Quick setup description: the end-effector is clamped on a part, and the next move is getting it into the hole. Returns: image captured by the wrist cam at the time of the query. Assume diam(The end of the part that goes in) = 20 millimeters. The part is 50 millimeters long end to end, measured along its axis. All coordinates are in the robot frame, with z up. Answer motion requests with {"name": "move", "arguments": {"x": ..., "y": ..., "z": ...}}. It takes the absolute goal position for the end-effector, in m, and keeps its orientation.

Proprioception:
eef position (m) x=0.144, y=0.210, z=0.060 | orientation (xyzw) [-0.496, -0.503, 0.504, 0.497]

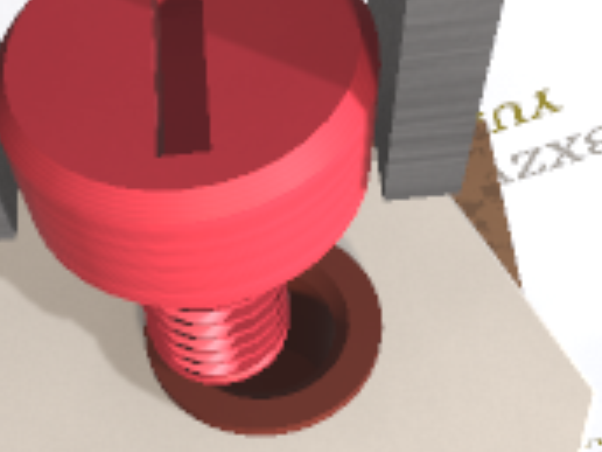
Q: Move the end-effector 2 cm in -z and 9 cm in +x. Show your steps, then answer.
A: Now at x=0.144, y=0.210, z=0.060
Move by x=0.090, y=0.000, z=-0.020
x: 0.144 + 0.090 = 0.234
y: 0.210 + 0.000 = 0.210
z: 0.060 - 0.020 = 0.040
=> {"name": "move", "arguments": {"x": 0.234, "y": 0.210, "z": 0.040}}
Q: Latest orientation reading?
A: [-0.496, -0.503, 0.504, 0.497]
